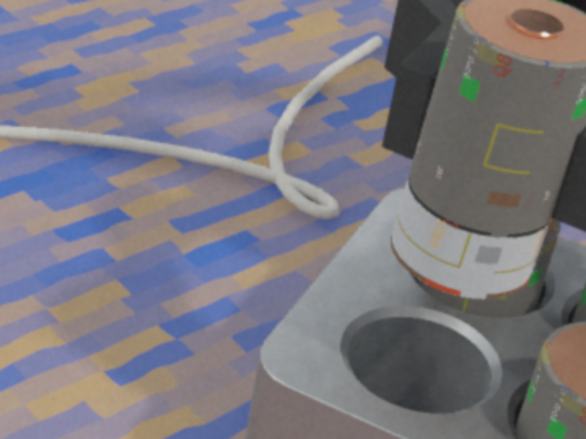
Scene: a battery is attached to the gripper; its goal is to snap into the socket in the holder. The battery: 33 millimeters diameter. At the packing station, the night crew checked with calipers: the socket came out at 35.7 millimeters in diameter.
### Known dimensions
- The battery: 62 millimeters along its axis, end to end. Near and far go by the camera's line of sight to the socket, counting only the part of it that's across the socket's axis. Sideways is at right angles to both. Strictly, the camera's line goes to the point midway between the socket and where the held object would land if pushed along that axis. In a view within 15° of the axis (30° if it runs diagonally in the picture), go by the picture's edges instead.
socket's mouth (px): (420, 357)
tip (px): (459, 255)
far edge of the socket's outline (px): (432, 314)
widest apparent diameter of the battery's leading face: 144 px
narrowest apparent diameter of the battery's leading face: 77 px
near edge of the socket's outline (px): (408, 403)
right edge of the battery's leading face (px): (529, 276)
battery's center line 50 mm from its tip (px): (520, 71)
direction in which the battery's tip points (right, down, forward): [-0.11, 0.81, 0.58]
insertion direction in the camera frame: [-0.05, 0.81, 0.59]
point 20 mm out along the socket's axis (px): (436, 295)
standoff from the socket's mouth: 30.6 mm
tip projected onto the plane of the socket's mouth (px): (433, 352)
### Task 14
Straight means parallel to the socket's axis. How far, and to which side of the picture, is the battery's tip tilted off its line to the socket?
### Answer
3° to the left
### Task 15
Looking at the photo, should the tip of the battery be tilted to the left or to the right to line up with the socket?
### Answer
To the right.
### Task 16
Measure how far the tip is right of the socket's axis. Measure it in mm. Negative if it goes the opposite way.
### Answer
2.7
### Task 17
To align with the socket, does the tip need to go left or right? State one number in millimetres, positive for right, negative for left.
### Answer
-2.7
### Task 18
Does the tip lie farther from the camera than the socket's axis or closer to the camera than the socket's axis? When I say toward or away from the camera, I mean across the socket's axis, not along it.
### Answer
farther
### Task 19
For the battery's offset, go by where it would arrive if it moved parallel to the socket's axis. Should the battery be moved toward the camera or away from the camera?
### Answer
toward the camera
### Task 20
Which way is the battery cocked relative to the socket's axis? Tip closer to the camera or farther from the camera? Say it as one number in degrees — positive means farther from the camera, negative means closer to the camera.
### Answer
-2
